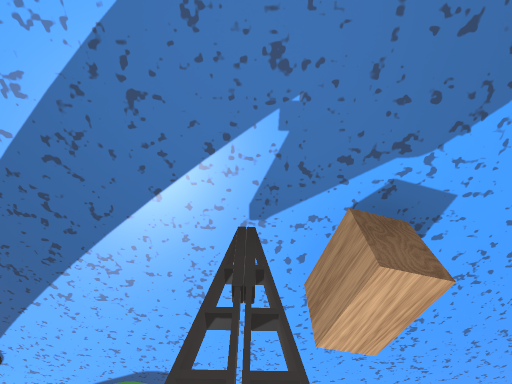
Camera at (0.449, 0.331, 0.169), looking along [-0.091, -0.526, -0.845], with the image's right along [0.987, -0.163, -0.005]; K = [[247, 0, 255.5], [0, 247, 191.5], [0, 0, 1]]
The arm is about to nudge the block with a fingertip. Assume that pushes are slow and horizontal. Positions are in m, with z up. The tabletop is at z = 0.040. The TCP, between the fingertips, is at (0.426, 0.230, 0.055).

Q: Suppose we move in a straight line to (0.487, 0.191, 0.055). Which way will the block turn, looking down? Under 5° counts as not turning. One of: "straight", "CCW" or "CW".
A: straight

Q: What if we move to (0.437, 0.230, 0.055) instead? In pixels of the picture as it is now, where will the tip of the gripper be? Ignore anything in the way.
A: (264, 232)

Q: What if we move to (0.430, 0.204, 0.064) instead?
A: (259, 274)

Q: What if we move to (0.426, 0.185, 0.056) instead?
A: (258, 284)
